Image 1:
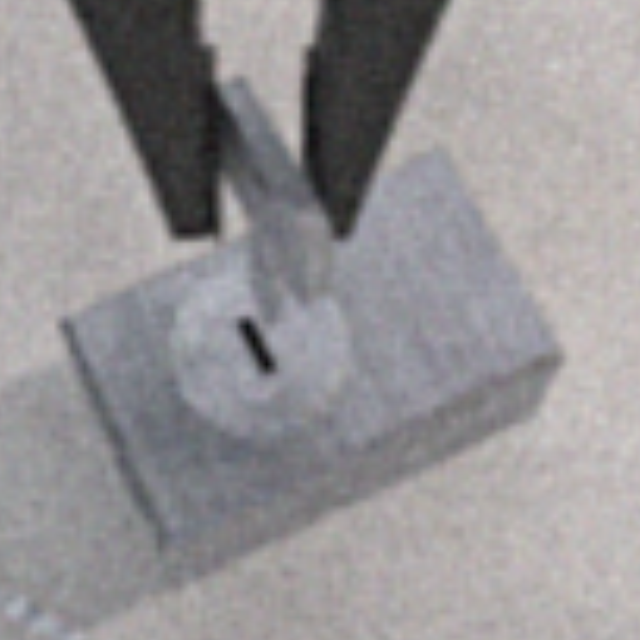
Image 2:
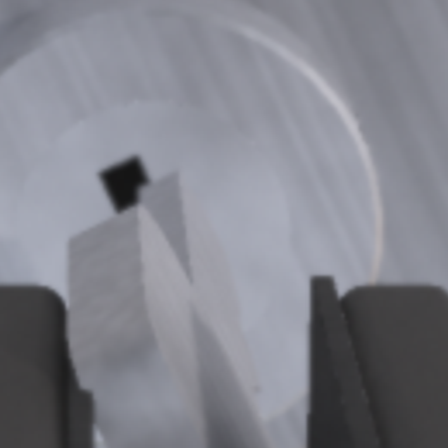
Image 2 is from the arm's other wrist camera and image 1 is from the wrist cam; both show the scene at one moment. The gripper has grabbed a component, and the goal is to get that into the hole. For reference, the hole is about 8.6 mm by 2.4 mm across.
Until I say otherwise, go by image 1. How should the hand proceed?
Move the component 2 mm left and 2 mm towards the camera. Then push it straight in.
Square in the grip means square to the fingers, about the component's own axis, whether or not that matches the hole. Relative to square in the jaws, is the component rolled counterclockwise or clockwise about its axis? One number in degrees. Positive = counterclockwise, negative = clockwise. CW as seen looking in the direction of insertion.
27.0
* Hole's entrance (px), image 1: (256, 345)
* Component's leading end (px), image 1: (270, 317)
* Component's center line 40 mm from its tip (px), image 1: (271, 189)
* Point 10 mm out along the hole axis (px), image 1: (255, 320)
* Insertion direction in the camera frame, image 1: [0.01, 0.39, 0.92]
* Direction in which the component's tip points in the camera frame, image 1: [0.01, 0.39, 0.92]
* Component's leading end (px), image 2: (194, 235)
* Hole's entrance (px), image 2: (152, 235)
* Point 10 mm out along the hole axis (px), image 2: (157, 292)
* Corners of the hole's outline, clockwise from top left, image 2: (96, 172), (137, 153), (207, 297), (166, 316)
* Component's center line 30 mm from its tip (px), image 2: (222, 438)
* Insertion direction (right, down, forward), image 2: [0.00, -0.24, 0.97]
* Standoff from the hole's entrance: 6 mm
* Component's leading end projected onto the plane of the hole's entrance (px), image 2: (189, 202)
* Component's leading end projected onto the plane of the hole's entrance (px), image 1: (270, 332)
